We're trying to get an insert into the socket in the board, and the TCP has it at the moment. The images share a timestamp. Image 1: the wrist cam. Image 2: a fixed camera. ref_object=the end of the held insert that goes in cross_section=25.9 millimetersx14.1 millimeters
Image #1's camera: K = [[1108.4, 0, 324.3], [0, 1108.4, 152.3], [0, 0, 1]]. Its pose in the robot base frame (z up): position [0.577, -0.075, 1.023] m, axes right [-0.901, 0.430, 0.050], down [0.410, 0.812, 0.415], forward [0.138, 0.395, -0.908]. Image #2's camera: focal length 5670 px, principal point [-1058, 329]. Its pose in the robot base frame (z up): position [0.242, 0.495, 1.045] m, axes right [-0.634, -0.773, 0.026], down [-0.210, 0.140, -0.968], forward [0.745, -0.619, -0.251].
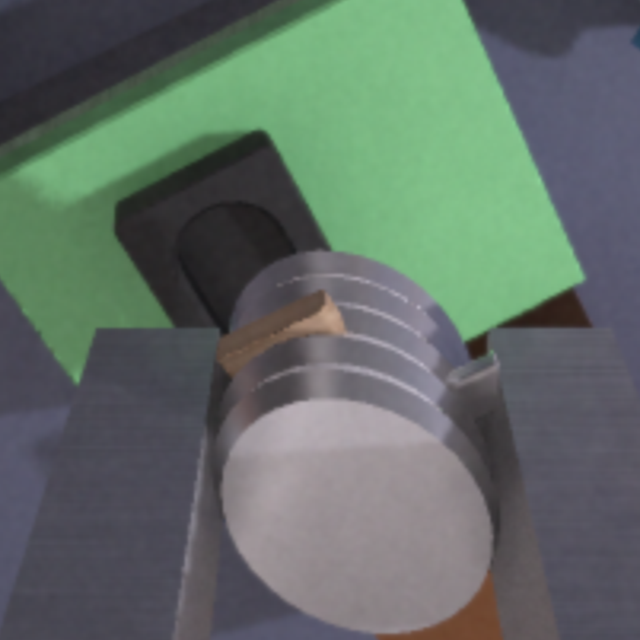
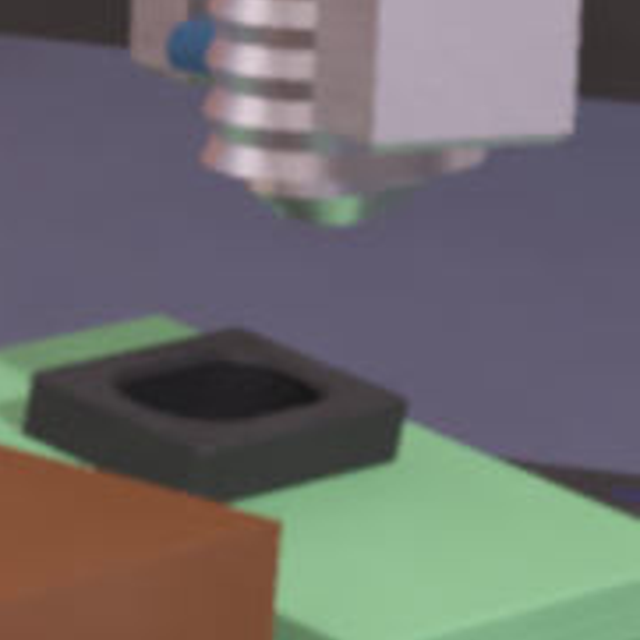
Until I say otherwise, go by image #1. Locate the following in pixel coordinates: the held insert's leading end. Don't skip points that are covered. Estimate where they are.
[352, 340]
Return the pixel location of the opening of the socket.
[250, 287]
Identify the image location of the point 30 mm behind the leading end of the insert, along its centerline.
[358, 518]
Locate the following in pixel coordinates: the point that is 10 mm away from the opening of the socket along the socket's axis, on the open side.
[258, 322]
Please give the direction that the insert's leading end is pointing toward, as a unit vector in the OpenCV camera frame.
[0.00, -0.44, 0.90]
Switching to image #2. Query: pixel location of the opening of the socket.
[221, 385]
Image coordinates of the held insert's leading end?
[341, 212]
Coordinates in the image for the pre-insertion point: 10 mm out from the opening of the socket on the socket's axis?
[238, 301]
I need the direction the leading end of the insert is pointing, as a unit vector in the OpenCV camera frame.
[0.01, 0.98, 0.21]
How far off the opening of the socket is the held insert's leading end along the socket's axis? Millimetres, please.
24 mm
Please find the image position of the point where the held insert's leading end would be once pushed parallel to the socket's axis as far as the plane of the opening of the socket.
[298, 420]
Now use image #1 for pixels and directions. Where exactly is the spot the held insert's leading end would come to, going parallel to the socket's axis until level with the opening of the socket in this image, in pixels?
[319, 254]
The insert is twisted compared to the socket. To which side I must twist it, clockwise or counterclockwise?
Clockwise
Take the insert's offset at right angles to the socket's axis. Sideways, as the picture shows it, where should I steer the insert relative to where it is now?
Further left
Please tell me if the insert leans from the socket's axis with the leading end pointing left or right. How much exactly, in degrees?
right, 11°
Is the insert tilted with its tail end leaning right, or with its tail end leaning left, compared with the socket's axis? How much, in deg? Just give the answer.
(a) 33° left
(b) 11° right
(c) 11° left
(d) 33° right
c
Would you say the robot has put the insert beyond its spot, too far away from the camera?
No
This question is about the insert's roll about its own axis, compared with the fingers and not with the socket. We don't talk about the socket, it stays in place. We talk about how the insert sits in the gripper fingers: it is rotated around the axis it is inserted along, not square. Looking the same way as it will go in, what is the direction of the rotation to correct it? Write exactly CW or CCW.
CW
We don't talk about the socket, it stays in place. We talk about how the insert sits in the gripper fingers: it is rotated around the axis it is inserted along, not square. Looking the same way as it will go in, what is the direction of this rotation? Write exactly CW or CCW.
CCW
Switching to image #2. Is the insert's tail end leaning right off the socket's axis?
no
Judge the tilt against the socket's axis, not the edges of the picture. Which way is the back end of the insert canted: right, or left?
It's canted left.
